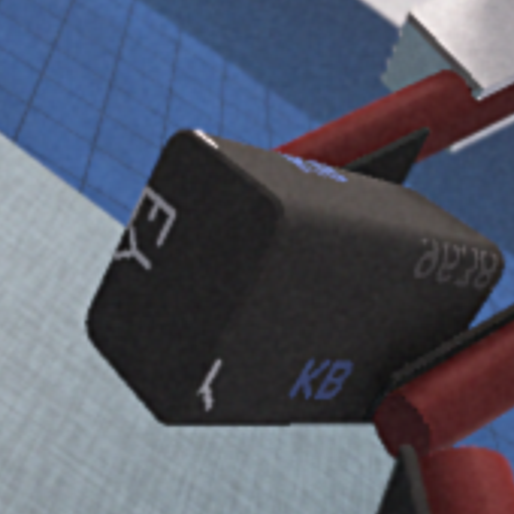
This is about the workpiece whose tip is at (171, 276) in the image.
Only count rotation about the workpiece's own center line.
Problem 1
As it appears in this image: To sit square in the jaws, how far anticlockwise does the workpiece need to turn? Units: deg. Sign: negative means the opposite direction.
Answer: -16.5

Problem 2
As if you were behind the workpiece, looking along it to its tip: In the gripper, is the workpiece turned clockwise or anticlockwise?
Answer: Clockwise

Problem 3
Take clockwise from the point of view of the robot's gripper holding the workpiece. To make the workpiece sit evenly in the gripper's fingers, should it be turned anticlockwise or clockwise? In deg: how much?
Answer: 16.5° anticlockwise
